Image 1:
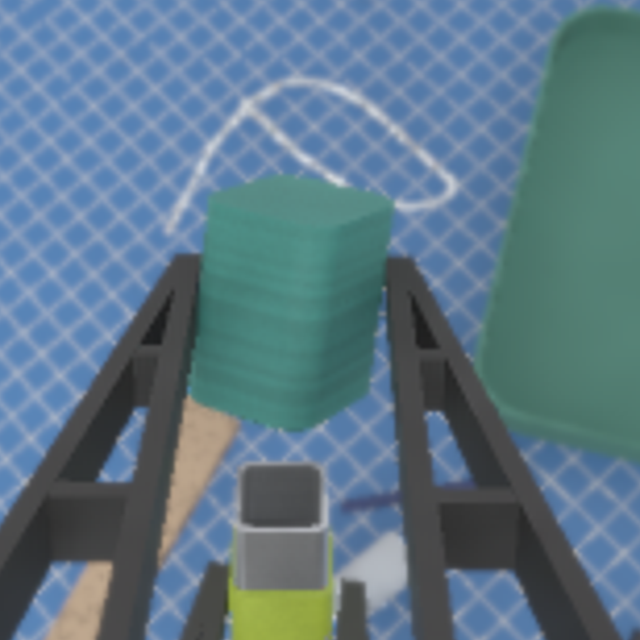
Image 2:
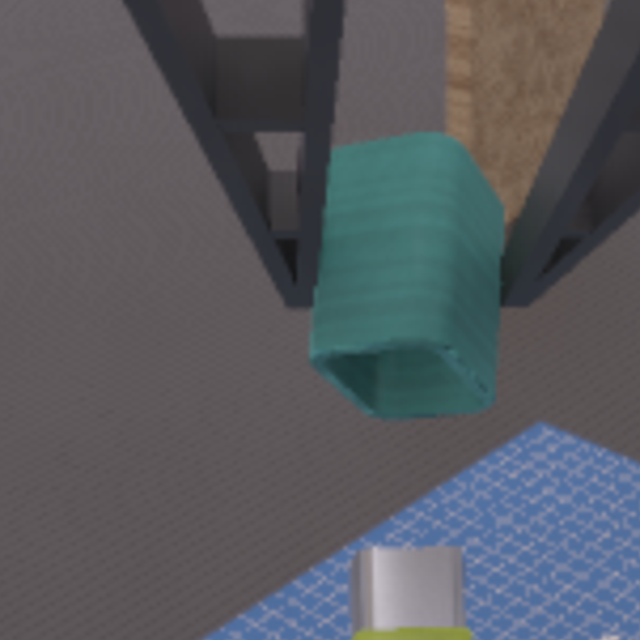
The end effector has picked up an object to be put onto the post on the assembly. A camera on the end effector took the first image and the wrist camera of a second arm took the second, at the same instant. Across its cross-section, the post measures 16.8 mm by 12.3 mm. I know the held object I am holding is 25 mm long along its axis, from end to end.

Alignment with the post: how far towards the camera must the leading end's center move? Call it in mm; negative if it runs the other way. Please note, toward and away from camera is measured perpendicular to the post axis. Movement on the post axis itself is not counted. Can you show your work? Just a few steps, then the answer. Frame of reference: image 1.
Image 1: leading end at (280, 393), post at (281, 495)
Image 2: leading end at (403, 383), post at (403, 557)
Let g be the gap along the axis, d the offset away from image 1's camera, and s the offset to the right in image 1
s ≈ -0.1 mm
In image 1 it looks 12.4 mm out along the axis: 0.84 g + 0.54 d = 12.4
In image 2 it looks 20.0 mm out along the axis: 0.99 g - 0.13 d - 0.02 s = 20.0
Solving: g = 19.3 mm, d = -7.0 mm
Final answer: -7.0
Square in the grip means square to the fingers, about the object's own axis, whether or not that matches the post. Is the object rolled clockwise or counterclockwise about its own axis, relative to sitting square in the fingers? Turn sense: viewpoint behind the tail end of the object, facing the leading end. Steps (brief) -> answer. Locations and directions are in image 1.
Across its leading end, its midline runs from (220, 375) to (342, 412)
Square in the fingers, that would run from (210, 385) to (349, 401)
So it's rolled about 27° clockwise
Final answer: clockwise
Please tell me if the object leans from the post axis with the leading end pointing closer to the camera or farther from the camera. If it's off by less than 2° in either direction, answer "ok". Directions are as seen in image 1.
closer
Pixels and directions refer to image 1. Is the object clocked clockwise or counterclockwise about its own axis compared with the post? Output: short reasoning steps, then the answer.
Across its leading end, its midline runs from (220, 375) to (342, 412)
Matched to the post, that would run from (210, 386) to (349, 400)
So it's rolled about 29° clockwise
Final answer: clockwise
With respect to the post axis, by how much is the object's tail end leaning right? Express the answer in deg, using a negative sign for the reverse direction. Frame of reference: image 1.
+7
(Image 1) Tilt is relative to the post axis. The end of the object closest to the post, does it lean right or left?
It leans left.
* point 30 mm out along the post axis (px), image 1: (280, 291)
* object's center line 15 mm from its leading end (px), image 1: (294, 278)
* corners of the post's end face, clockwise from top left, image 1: (237, 461), (325, 461), (328, 531), (233, 531)
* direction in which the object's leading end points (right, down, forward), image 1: [-0.11, 0.96, 0.25]
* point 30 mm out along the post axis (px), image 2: (394, 310)
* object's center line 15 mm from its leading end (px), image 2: (411, 264)
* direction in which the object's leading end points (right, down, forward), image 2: [-0.06, 0.97, -0.22]
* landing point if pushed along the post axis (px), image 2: (410, 549)
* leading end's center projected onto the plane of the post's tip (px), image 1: (281, 524)
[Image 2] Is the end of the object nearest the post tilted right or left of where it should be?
left
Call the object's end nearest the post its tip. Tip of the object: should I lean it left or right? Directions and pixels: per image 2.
Right.
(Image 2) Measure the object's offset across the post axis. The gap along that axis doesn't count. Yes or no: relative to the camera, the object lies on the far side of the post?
No
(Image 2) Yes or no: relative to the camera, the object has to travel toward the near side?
No
